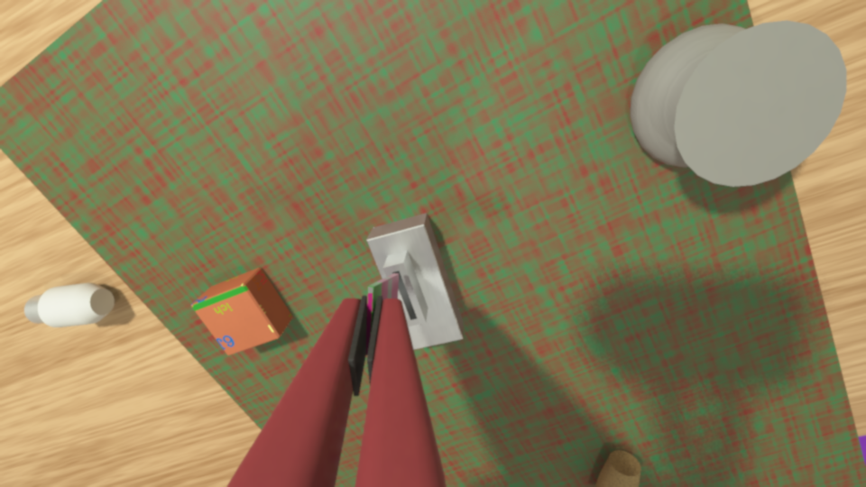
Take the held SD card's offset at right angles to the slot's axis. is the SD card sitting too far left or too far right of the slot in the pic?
too far left
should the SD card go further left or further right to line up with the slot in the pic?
further right
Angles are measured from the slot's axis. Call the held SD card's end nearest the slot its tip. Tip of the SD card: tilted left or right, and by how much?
Right by 11.9°
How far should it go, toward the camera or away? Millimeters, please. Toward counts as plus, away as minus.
-2.4 mm
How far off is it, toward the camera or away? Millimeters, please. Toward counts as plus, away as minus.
+2.4 mm
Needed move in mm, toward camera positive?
-2.4 mm
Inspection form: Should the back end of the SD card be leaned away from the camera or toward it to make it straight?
The back end should be leaned 17.2° away from the camera.
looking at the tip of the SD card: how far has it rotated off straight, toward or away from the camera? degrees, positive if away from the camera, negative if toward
+17.2°
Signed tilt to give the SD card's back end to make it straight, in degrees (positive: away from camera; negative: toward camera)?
+17.2°
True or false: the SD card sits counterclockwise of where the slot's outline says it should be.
False.
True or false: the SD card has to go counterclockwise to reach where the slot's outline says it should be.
True.
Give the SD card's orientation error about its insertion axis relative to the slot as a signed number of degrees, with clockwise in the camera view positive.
18.1°
